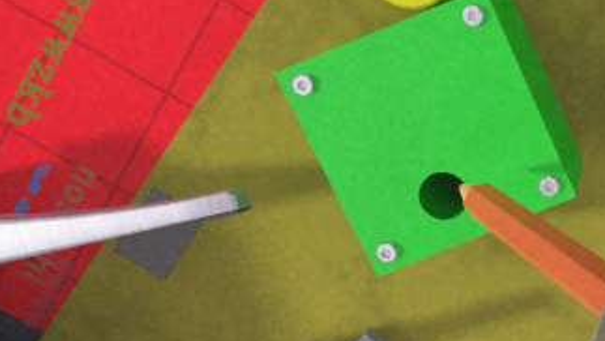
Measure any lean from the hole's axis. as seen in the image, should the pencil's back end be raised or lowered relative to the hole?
it should be raised.
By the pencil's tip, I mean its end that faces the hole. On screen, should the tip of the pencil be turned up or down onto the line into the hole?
down
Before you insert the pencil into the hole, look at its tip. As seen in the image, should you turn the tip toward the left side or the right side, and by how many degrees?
The right side, 25 degrees
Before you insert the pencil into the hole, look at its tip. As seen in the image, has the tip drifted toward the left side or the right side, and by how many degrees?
The left side, 25 degrees
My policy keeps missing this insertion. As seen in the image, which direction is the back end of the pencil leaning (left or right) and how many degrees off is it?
Right, 25 degrees
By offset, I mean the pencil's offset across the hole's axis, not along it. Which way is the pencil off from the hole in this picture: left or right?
right
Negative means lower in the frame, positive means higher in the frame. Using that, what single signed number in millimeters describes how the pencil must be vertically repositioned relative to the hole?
-5.3 mm
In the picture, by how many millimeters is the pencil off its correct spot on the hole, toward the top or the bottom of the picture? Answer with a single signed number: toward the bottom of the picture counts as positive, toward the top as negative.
-5.3 mm
